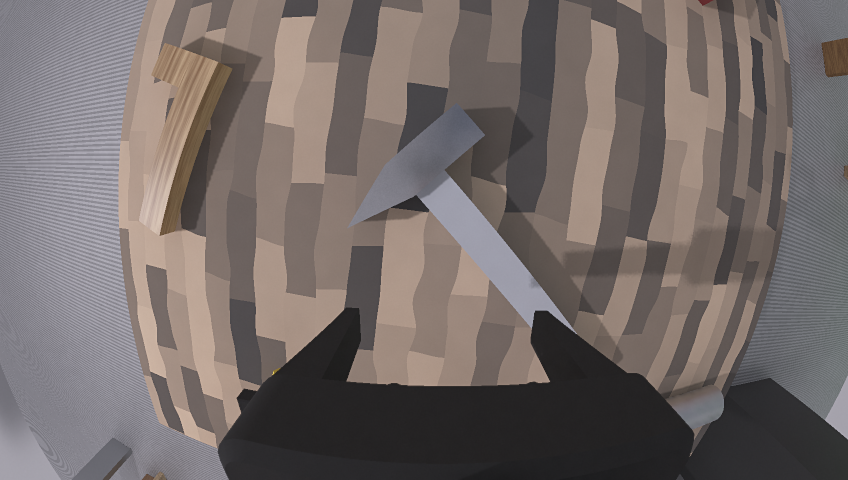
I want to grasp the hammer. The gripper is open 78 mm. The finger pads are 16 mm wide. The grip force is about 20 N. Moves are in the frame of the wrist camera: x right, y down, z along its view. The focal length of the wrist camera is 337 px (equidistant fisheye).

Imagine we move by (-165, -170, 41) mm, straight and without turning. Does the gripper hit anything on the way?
Yes.

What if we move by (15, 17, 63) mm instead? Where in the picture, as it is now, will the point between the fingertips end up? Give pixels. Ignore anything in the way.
(463, 327)

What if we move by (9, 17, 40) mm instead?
(458, 338)
